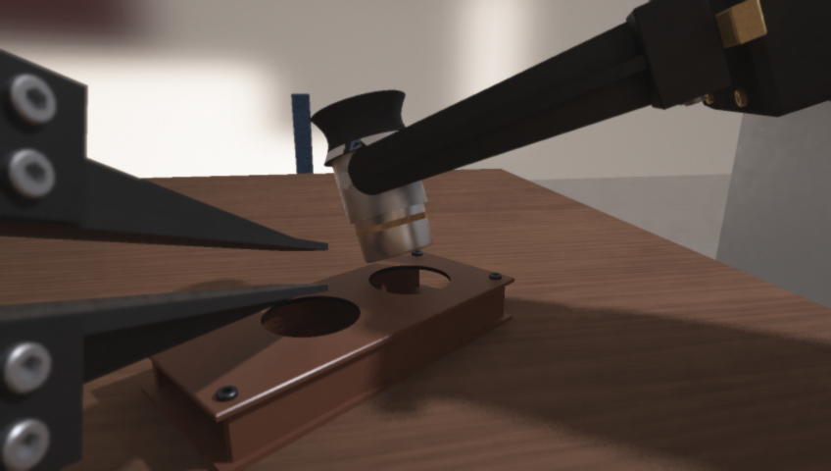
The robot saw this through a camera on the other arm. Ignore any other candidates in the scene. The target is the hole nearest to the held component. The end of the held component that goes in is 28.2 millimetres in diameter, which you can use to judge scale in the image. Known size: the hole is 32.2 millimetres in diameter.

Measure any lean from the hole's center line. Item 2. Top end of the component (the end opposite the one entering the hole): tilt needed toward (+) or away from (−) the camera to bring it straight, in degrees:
14°
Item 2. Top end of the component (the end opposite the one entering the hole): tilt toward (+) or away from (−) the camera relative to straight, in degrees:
-14°
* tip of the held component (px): [399, 253]
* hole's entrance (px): [409, 278]
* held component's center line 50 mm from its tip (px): [364, 128]
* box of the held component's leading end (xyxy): [366, 243, 432, 263]
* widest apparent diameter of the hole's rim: 82 px
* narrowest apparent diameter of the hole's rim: 29 px
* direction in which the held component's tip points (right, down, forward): [0.27, 0.96, 0.05]
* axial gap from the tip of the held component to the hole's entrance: 10.0 mm
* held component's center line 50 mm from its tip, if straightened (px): [399, 121]
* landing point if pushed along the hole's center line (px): [400, 277]
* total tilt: 21 degrees
